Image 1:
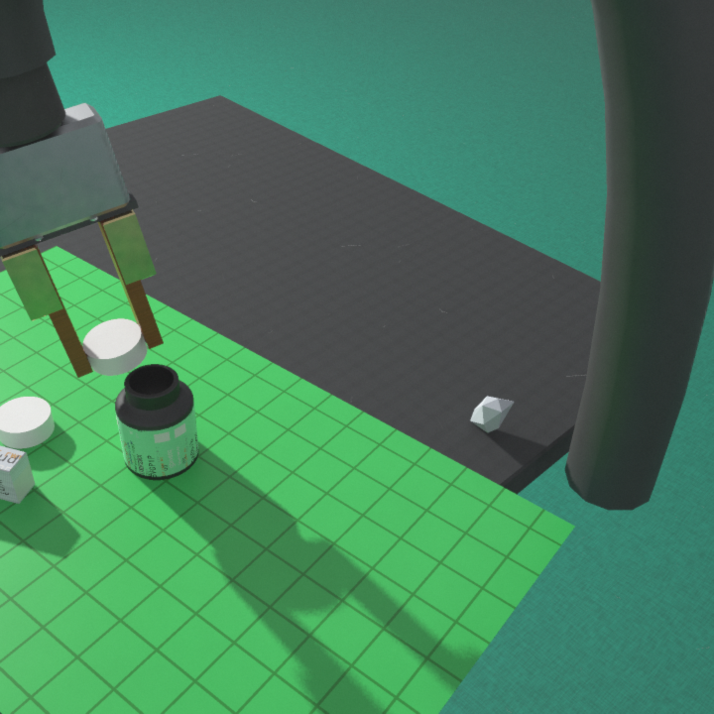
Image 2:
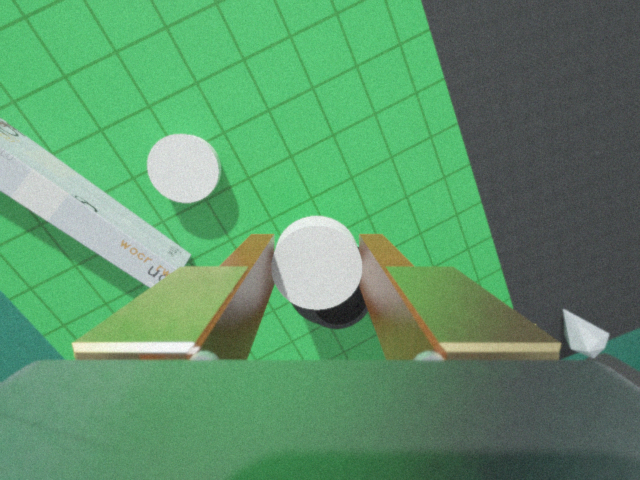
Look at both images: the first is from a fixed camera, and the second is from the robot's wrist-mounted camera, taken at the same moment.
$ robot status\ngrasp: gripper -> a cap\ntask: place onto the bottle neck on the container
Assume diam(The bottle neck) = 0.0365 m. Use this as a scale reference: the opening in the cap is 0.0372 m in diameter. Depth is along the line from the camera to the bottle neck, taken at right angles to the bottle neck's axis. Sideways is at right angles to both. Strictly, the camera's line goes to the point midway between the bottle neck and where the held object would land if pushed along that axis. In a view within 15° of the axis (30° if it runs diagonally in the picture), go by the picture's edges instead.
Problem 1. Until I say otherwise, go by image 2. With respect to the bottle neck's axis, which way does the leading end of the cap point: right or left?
right
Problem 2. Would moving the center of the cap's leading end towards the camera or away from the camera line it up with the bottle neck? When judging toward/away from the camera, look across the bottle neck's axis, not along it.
away
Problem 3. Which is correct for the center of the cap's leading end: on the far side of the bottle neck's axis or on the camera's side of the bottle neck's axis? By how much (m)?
camera's side, 0.0311 m
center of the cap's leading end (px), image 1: (118,355)
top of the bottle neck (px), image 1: (151,380)
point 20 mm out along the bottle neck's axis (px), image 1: (148,357)
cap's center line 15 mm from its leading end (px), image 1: (112,339)
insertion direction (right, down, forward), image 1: [-0.04, 0.78, 0.62]
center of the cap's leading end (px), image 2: (316,255)
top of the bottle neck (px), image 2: (340,299)
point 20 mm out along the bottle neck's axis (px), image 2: (351,319)
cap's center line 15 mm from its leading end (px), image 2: (316,268)
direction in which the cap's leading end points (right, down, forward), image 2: [0.00, -0.31, 0.95]
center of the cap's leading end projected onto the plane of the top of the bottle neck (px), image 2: (314,251)
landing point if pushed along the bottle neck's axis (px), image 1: (120,362)
